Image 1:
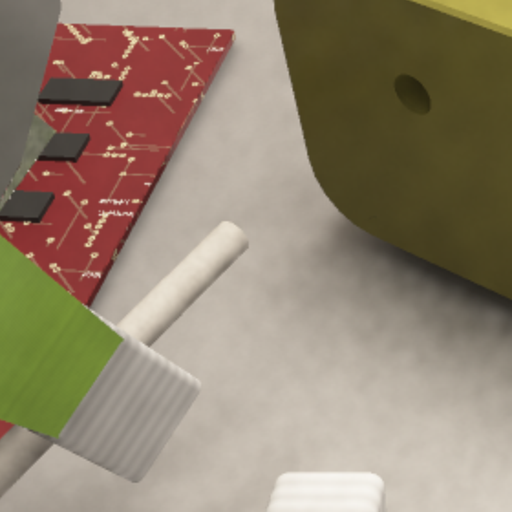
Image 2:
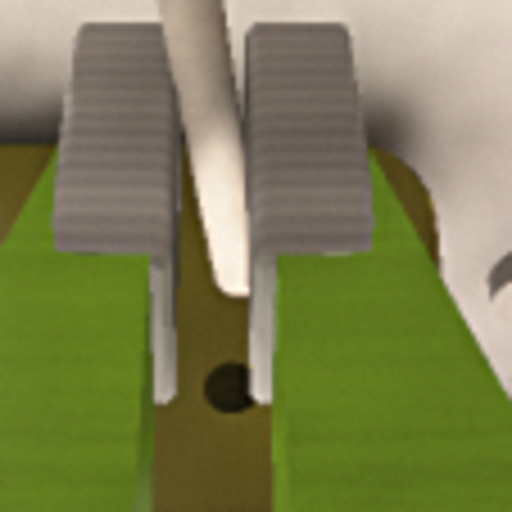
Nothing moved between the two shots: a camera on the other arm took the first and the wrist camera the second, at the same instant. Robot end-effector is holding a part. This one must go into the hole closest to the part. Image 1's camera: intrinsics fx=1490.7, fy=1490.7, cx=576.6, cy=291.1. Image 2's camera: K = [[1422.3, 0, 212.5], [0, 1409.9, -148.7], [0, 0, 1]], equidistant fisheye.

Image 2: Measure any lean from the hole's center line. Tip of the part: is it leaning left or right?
Right.
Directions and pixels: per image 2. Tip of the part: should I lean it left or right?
Left.
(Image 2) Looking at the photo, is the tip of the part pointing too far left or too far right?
It's pointing too far right.
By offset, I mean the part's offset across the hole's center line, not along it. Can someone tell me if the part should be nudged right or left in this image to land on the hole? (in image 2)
It should be nudged left.
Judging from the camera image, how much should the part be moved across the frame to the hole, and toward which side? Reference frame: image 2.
0.9 mm toward the left
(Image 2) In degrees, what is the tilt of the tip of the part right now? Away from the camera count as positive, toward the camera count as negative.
-3°
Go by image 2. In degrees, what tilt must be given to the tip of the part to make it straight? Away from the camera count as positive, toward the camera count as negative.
+3°
